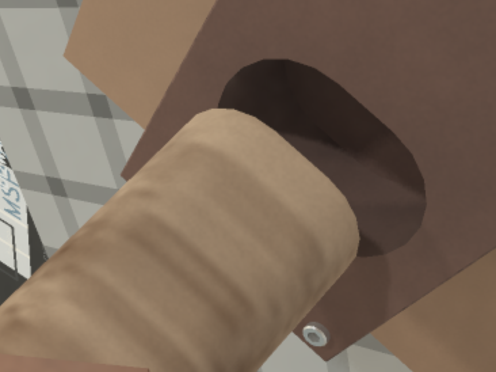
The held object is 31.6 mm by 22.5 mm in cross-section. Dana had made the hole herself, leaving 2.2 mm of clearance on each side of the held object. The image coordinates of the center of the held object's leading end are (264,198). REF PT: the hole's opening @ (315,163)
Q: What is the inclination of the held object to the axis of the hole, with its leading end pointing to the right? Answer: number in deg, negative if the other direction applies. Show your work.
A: Leading end at (264,198)
30 mm back along its center line: (137,331)
If it were straight, that would be at (137,330)
The difference has a component of 1.3 px to the right
At about 7.27 px/mm, that's 1.3 / 7.27 = 0.2 mm
Its tail end leans asin(0.2 / 30) = 0° that way
So: 0

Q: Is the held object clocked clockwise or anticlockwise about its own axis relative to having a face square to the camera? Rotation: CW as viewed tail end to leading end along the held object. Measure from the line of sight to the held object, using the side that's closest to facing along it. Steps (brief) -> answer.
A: Across its leading end, its midline runs from (185,127) to (344,269)
Square to the camera, that would run from (186,126) to (342,270)
So it's rolled about 2° anticlockwise
So: anticlockwise

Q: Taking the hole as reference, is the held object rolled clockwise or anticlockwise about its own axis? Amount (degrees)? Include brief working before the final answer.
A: Across its leading end, its midline runs from (185,127) to (344,269)
Matched to the hole, that would run from (185,127) to (344,269)
So it's rolled about 0°
So: 0°

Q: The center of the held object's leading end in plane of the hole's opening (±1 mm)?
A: no

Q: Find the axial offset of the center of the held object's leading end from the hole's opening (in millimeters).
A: 10.8 mm

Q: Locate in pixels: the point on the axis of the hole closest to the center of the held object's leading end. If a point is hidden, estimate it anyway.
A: (273,207)

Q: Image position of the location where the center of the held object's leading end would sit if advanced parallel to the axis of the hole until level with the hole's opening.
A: (306,154)

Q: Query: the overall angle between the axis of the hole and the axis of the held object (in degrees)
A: 0°
